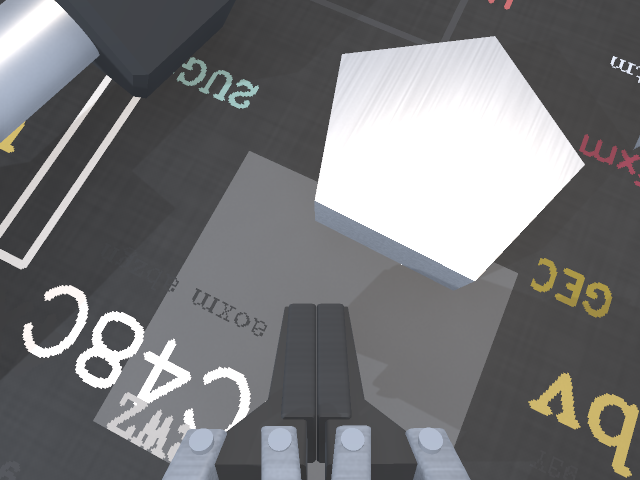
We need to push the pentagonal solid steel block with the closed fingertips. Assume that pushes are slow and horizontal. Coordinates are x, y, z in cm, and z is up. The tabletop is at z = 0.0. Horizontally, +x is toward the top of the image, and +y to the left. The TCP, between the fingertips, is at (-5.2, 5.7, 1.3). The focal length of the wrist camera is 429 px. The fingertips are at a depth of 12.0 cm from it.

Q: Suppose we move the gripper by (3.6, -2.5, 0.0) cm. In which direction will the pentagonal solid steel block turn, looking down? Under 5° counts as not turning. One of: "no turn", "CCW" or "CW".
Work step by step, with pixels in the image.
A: The push goes from (316, 328) to (399, 206).
In the image, it goes mostly up.
The center of mass is at (433, 156). Projected to the push's height, it's at (436, 150).
The push's line passes through the center of mass.
Pushing up, through the center of mass, slides it with almost no turn.
Answer: no turn
